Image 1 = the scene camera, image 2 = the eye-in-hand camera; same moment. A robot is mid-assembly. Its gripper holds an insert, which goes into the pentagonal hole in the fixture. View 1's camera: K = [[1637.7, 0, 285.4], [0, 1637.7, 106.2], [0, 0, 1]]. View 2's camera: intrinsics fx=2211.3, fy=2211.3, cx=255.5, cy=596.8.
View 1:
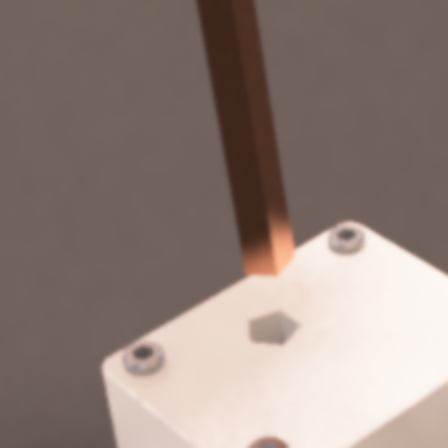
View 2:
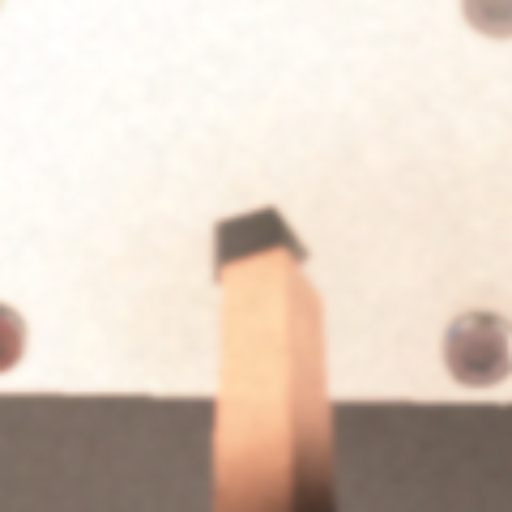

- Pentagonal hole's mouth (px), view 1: [272, 328]
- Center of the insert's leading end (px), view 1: [267, 262]
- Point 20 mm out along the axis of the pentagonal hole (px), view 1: [259, 222]
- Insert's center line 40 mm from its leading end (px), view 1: [227, 30]
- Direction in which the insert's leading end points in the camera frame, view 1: [0.13, 0.83, 0.55]
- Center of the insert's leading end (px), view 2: [267, 296]
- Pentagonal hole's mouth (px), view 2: [256, 253]
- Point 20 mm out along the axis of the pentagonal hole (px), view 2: [242, 360]
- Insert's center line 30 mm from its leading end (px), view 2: [269, 486]
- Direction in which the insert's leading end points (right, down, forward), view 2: [0.00, -0.52, 0.85]
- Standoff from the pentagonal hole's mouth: 15.2 mm
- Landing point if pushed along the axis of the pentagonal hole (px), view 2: [276, 219]
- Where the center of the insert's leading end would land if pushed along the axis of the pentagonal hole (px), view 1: [276, 342]
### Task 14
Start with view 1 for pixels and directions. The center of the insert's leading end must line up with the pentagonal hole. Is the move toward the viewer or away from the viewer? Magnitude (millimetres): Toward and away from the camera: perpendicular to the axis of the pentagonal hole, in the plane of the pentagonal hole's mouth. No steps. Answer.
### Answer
Away, 3.4 mm
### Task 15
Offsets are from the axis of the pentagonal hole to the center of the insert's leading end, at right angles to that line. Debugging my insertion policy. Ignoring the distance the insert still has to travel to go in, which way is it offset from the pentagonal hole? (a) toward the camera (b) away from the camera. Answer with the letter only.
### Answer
a
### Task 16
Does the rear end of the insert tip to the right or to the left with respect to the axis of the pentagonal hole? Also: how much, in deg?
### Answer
Left, 2°
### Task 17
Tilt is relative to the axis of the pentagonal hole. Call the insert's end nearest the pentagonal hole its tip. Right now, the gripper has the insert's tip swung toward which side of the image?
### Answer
Right
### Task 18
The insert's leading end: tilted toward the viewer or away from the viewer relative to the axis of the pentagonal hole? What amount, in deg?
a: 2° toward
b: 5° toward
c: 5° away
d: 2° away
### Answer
d
